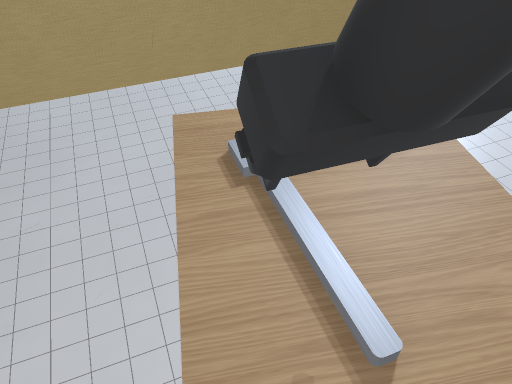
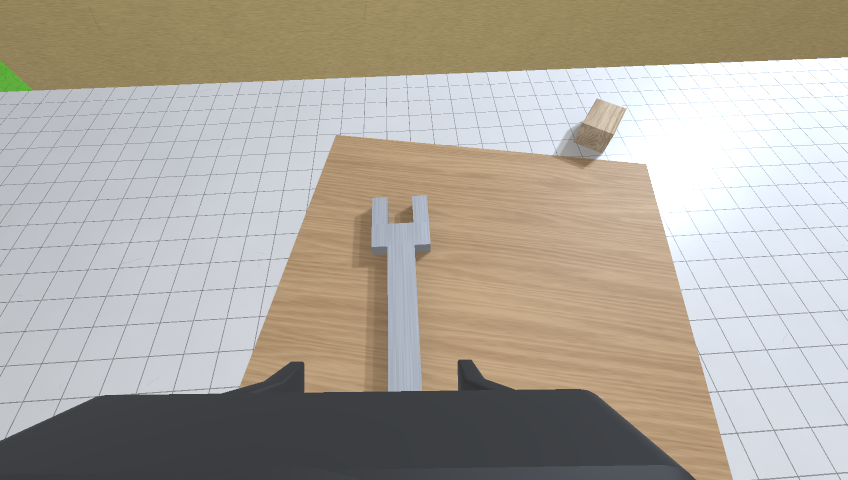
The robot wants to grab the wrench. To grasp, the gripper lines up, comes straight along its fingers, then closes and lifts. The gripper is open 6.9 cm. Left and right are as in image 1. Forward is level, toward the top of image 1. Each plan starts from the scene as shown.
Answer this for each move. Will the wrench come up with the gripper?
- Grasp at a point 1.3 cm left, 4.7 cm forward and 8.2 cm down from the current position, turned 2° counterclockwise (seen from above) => Yes
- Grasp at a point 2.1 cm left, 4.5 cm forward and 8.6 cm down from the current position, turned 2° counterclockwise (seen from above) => Yes
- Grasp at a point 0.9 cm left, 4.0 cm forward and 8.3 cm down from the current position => Yes
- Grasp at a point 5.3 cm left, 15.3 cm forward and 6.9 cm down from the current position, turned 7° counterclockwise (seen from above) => No
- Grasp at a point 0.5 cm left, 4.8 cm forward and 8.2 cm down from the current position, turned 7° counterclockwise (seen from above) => Yes
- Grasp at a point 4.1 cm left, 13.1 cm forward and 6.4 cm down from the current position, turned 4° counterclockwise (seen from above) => No
